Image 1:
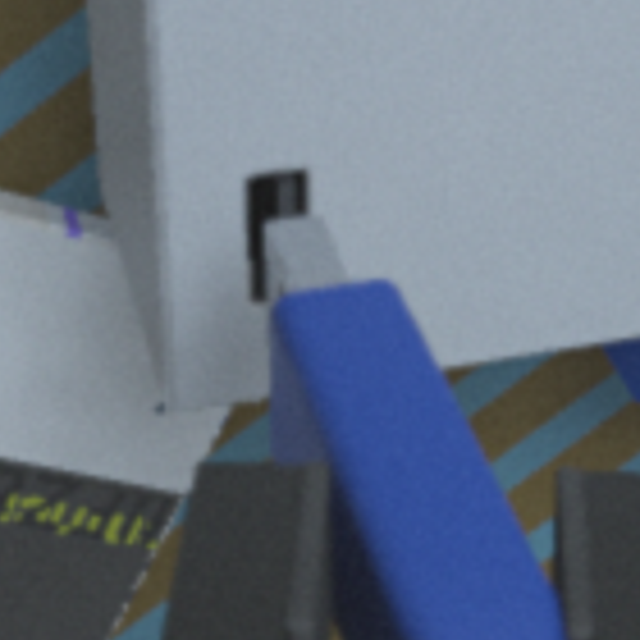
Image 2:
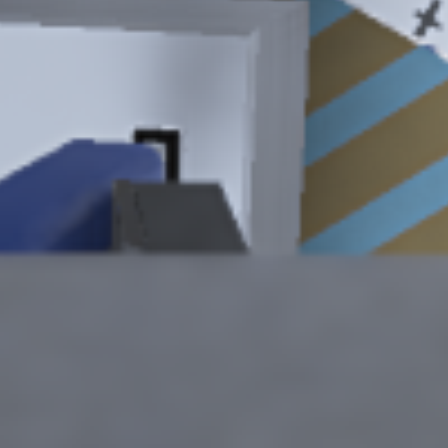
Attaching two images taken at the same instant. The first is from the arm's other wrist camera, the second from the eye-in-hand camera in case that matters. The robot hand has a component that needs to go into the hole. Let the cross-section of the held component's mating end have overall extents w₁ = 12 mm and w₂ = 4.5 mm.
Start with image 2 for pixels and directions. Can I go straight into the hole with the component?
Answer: Yes. It's lined up and straight, so push it straight in.
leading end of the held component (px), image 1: (294, 280)
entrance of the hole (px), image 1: (278, 237)
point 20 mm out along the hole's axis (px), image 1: (340, 385)
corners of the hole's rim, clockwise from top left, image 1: (245, 175), (308, 167), (309, 296), (249, 305)
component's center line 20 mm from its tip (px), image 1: (362, 438)
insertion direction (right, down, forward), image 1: [-0.29, -0.51, 0.81]
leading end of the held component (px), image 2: (142, 202)
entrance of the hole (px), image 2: (155, 189)
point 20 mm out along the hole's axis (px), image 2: (104, 230)
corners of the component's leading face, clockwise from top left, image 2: (122, 140), (167, 144), (163, 264), (119, 260)
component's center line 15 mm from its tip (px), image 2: (101, 234)
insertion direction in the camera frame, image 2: [0.27, -0.18, 0.95]
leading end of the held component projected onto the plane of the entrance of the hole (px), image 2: (157, 190)
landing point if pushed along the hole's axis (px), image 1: (275, 236)
